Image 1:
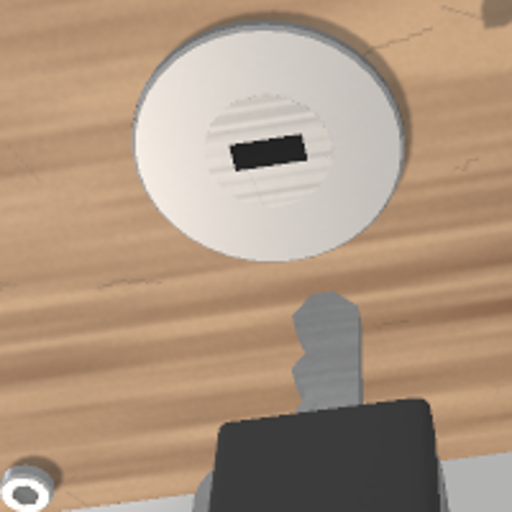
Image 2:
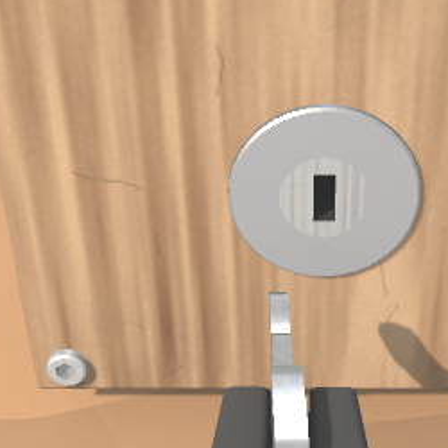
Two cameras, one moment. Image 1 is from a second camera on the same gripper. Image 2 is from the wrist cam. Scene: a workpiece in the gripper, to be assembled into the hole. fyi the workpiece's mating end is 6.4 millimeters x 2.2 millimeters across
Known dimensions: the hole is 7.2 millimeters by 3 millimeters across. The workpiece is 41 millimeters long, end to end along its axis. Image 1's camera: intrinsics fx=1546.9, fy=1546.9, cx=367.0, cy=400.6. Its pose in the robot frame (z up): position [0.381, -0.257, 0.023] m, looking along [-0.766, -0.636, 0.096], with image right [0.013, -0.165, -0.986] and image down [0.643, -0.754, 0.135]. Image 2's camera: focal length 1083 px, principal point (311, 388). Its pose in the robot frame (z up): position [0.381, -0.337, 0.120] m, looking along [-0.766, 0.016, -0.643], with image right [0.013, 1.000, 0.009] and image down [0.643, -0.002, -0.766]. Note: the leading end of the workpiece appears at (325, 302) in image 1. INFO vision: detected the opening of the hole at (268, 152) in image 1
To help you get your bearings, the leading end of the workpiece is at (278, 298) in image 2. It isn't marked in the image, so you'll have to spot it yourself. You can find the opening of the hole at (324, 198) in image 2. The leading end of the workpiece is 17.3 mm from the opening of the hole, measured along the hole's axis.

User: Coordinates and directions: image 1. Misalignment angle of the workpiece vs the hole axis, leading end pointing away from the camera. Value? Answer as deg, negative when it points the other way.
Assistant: +3
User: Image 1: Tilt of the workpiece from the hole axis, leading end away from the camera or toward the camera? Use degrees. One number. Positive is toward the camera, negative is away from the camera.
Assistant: -3
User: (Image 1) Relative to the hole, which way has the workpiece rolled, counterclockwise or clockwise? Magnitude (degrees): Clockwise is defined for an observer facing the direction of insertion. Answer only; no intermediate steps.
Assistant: 0 degrees
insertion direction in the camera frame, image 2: [-0.01, -0.64, 0.77]
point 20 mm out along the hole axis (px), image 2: (328, 280)
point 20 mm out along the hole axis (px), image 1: (260, 271)
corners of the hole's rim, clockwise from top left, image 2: (313, 174), (336, 174), (334, 221), (313, 221)
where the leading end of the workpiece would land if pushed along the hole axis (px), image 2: (279, 226)
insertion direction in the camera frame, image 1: [-0.01, -0.64, 0.77]
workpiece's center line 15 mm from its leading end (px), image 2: (282, 372)
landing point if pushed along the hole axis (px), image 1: (326, 199)
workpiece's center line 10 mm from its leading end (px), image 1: (323, 367)
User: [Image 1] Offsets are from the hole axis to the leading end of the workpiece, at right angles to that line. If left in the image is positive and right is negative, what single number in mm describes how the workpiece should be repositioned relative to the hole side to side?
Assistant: +6 mm
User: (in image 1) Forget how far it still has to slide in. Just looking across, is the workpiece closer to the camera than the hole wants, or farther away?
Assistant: farther away
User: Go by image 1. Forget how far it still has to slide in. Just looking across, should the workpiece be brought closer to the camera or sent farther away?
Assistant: closer
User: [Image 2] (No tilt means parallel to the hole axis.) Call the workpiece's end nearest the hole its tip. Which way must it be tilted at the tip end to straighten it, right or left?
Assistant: right
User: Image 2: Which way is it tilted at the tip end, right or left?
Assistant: left
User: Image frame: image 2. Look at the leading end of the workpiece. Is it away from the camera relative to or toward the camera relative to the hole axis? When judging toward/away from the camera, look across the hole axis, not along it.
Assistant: away
